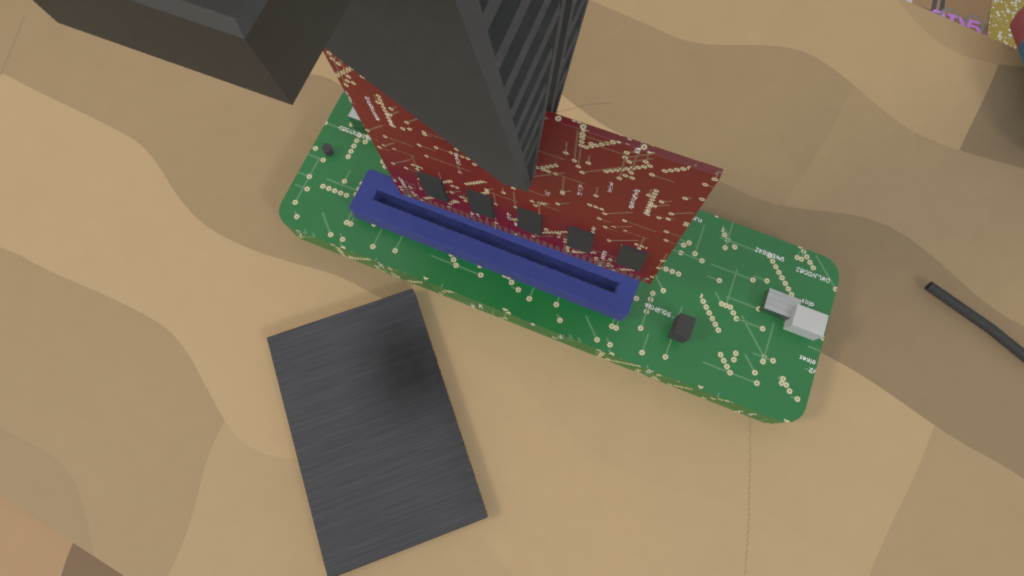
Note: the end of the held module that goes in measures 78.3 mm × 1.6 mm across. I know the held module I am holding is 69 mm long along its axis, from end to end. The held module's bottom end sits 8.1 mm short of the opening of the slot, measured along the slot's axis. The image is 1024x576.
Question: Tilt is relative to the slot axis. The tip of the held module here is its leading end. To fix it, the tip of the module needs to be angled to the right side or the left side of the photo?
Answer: It needs to be angled to the left side.
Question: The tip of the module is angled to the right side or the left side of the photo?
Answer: It is angled to the right side.
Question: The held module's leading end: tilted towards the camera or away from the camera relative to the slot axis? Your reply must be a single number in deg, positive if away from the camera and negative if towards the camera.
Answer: 0.2
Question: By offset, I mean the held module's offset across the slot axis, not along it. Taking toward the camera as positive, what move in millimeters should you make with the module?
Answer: -1 mm
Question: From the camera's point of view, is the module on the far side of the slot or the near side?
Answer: The near side
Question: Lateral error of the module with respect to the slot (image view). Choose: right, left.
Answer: Right
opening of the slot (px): (494, 240)
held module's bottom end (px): (522, 235)
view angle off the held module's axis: 20.5 degrees
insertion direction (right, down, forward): [-0.02, 0.27, 0.96]
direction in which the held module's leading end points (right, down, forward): [0.04, 0.27, 0.96]
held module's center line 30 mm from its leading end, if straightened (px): (526, 192)
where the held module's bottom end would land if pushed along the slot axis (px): (521, 245)
